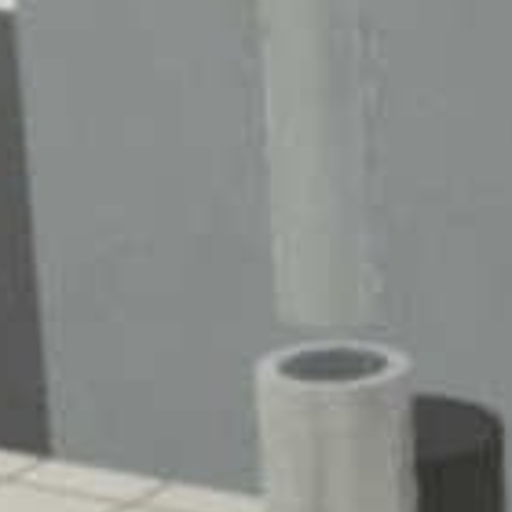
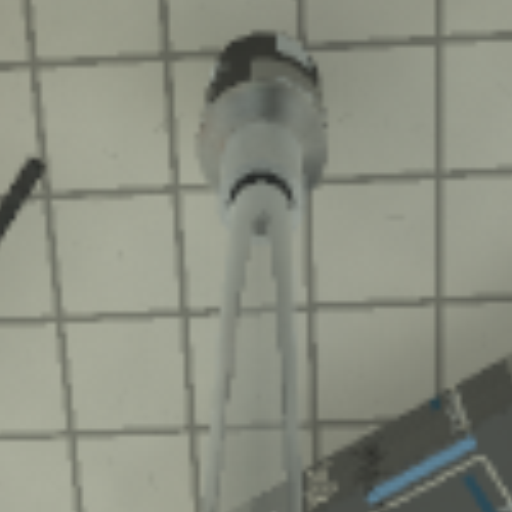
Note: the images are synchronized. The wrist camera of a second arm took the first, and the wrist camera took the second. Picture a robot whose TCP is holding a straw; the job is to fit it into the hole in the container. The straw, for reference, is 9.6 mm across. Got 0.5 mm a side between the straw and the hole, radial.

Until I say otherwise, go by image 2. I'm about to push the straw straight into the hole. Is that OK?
Yes. It's lined up and straight, so push it straight in.
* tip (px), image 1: (329, 311)
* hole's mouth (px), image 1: (332, 365)
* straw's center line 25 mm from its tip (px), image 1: (317, 45)
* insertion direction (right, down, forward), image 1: [0.03, 0.93, 0.37]
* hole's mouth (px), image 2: (261, 203)
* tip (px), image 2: (260, 212)
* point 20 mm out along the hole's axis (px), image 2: (260, 235)
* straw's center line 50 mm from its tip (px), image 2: (258, 308)
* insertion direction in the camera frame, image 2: [0.06, -0.40, 0.91]
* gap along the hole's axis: 5.2 mm
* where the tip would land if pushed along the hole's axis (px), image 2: (260, 204)
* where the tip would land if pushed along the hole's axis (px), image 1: (331, 365)
